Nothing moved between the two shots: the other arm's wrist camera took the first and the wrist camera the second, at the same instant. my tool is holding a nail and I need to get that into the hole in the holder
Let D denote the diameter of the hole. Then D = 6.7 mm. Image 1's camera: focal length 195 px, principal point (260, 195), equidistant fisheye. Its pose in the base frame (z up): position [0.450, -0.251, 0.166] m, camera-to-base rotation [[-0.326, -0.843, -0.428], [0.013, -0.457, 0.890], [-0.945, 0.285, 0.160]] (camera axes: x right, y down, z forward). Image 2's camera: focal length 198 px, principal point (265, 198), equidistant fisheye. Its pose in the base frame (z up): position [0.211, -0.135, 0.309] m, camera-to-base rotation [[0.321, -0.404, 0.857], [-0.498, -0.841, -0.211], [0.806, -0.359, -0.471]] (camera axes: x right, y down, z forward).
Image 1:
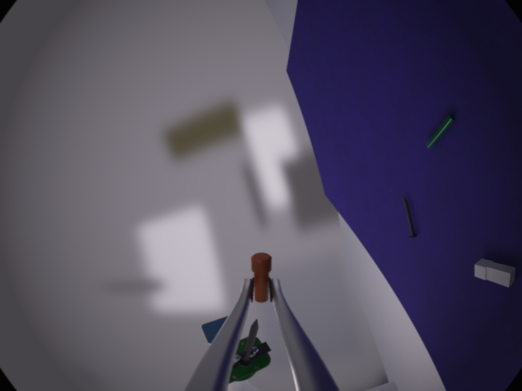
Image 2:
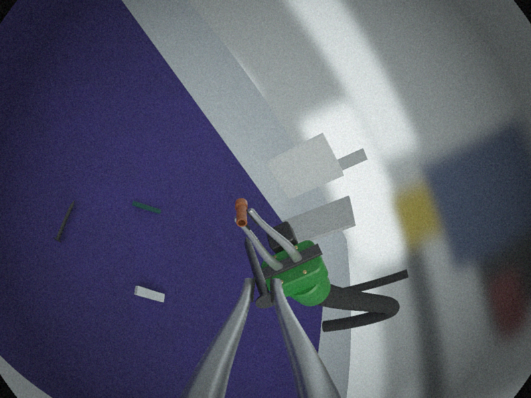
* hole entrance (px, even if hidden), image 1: (261, 298)
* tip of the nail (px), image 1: (256, 319)
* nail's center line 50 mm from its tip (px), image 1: (247, 354)
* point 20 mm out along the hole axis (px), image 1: (261, 318)
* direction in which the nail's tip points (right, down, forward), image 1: [0.18, -0.97, -0.18]
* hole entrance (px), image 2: (241, 223)
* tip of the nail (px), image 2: (246, 237)
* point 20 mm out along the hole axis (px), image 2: (242, 238)
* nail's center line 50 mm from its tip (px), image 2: (261, 284)
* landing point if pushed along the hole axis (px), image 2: (245, 221)
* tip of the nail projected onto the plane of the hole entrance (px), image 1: (256, 299)

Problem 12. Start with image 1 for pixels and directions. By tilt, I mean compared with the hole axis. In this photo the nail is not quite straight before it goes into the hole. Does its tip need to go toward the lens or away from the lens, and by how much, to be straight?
Away from the lens, 2°

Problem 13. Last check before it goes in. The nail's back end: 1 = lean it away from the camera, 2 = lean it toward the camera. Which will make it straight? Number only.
2

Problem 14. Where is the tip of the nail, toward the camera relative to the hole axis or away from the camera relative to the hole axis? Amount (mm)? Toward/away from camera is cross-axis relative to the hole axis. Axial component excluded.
toward, 0.5 mm
